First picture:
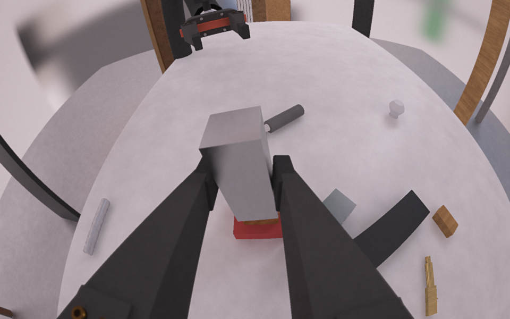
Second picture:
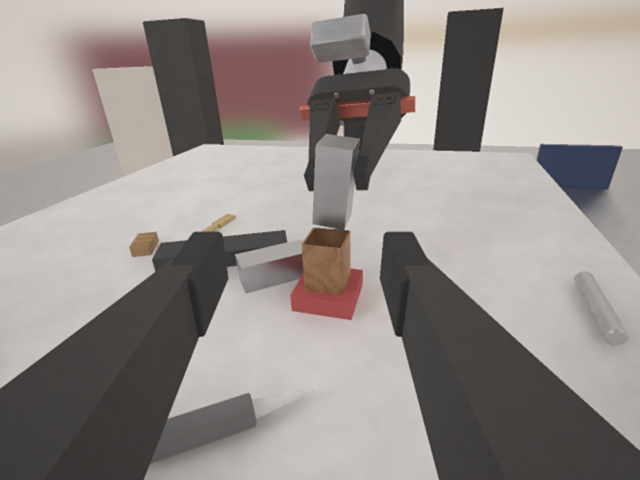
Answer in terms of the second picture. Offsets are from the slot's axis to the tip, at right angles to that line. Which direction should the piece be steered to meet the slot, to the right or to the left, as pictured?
It should be steered to the left.

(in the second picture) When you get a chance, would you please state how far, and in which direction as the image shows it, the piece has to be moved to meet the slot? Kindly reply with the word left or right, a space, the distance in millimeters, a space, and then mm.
left 4.9 mm

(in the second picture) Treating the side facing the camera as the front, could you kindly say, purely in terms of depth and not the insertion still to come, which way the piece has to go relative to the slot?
Toward the front

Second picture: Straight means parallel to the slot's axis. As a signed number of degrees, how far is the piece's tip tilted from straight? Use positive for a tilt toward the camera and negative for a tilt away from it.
-6°

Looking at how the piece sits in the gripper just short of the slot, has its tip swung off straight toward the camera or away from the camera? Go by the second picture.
Its tip has swung 6° away from the camera.

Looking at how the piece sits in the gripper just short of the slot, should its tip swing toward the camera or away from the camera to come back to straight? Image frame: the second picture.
Its tip should swing 6° toward the camera.

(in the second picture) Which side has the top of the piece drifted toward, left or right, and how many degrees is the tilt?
Right, 5°
